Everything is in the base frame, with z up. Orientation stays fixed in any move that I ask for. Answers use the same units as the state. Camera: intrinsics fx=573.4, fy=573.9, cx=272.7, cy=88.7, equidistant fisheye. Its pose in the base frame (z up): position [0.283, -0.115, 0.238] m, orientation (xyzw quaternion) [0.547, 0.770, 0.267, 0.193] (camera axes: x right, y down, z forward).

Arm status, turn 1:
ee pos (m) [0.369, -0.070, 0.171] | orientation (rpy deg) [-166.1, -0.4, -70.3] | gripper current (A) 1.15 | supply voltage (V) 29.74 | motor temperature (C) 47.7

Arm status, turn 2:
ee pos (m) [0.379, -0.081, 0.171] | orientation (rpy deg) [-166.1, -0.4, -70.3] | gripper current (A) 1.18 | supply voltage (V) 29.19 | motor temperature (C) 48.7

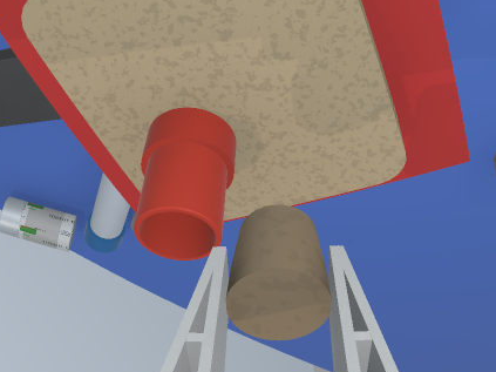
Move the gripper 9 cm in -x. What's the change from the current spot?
[-0.090, 0.000, 0.000]

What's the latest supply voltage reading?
29.19 V
